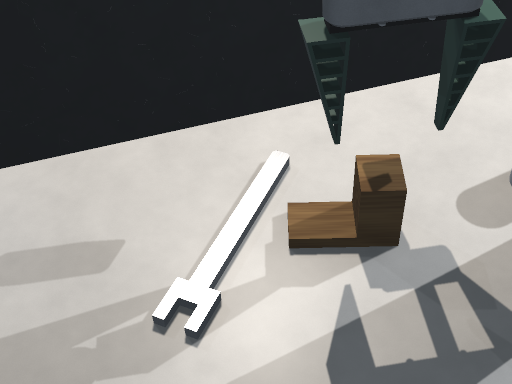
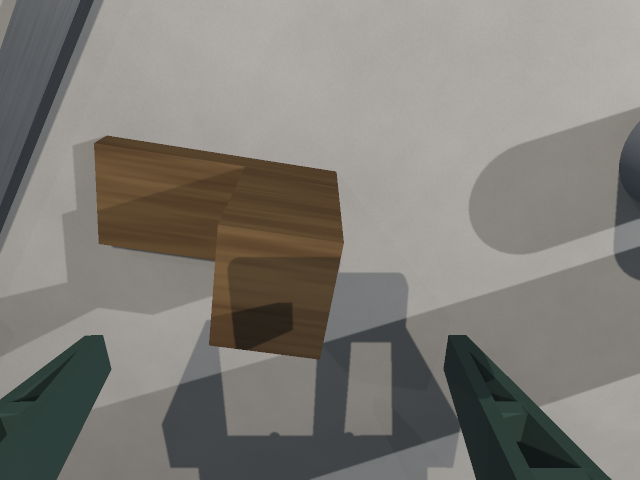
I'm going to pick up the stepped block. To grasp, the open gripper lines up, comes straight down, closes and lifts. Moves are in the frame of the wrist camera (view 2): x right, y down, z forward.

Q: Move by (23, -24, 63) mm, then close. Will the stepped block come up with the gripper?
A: No.
